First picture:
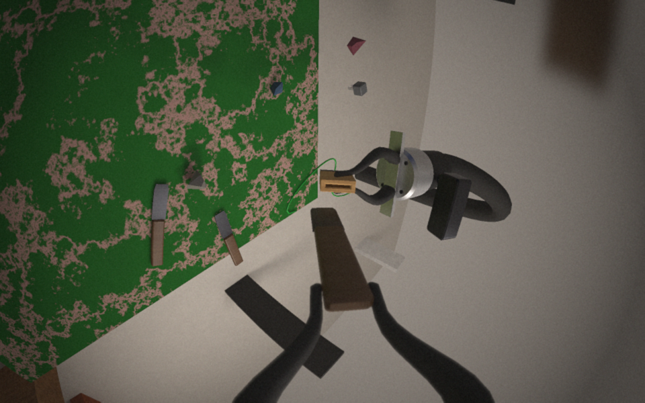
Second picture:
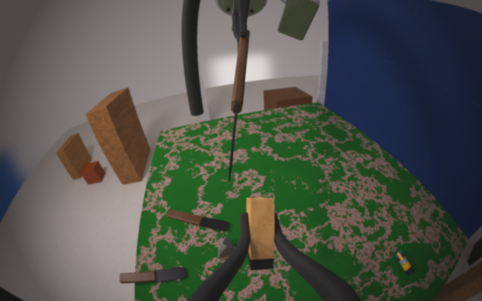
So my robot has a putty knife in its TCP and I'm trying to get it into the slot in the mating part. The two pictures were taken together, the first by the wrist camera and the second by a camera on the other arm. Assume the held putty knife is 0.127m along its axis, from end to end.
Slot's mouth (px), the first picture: (338, 186)
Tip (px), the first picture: (322, 208)
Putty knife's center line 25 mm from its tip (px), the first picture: (325, 217)
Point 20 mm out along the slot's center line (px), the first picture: (340, 193)
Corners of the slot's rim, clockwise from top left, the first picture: (325, 184), (350, 185), (350, 188), (325, 187)
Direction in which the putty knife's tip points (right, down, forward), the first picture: [-0.08, -0.25, 0.96]
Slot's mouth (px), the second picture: (258, 198)
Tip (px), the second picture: (229, 181)
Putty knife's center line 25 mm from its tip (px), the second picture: (232, 143)
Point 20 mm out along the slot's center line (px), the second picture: (257, 163)
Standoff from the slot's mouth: 10.6 mm
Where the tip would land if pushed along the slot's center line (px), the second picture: (229, 197)
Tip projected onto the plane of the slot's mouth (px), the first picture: (322, 203)
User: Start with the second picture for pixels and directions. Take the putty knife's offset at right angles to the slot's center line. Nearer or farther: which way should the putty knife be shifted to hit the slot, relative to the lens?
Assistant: Nearer
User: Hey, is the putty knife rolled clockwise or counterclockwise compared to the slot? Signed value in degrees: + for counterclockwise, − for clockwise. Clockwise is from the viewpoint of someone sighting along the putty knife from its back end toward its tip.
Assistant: 3
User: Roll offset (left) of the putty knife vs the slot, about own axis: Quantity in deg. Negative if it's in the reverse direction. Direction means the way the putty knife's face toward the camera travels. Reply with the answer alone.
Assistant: -3
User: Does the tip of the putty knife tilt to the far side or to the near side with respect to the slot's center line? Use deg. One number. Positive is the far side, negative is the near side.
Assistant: 3
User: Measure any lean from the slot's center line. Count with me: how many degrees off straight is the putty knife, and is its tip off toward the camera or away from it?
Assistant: 3 degrees, away from the camera.
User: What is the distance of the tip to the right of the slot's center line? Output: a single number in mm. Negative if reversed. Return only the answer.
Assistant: -17.7
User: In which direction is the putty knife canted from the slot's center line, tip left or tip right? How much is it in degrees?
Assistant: 5° left
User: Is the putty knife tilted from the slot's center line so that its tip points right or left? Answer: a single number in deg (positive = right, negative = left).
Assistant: -5
